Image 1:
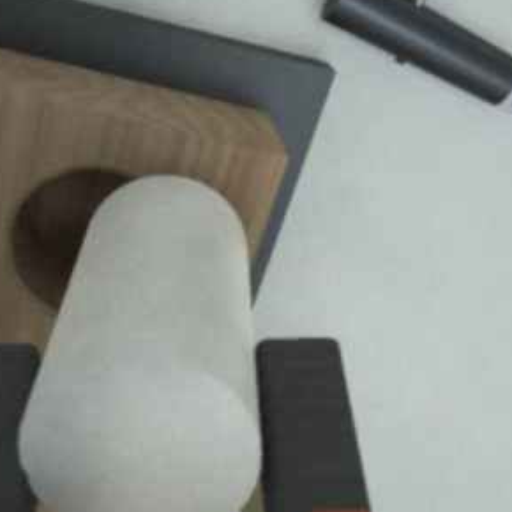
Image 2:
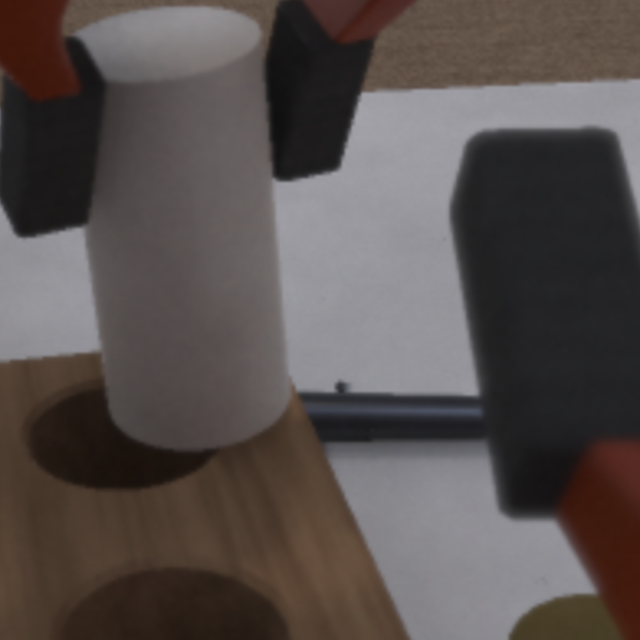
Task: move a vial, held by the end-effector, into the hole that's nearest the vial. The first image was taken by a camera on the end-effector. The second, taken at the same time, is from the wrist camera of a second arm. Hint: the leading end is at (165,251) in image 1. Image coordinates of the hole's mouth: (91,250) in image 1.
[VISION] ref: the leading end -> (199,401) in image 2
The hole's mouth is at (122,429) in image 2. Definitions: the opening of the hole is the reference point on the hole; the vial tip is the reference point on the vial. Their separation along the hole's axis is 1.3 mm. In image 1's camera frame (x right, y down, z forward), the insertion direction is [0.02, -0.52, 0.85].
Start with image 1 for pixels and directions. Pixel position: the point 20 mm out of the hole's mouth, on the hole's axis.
(85,304)
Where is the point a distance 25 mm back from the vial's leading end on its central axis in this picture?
(156,321)
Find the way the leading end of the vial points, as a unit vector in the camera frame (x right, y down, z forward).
[0.10, -0.52, 0.85]
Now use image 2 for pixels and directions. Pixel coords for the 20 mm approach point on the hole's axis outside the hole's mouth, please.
(117,309)
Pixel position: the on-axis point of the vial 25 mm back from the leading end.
(182,254)
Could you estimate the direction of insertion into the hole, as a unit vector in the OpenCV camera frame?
[0.05, 0.91, 0.41]
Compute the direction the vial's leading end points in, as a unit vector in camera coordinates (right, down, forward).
[0.13, 0.89, 0.43]
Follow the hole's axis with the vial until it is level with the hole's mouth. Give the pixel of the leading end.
(199,408)
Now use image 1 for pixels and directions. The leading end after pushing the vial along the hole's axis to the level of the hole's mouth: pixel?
(165,248)
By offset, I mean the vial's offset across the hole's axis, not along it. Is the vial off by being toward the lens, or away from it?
Toward the lens, 0.7 mm.
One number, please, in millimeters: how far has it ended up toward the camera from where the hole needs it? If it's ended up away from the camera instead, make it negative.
+0.7 mm
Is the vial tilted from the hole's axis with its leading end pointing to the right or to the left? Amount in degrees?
right, 5°
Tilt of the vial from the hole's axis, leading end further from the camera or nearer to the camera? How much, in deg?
0°
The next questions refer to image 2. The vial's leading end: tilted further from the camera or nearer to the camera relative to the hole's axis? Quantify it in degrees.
further, 2°
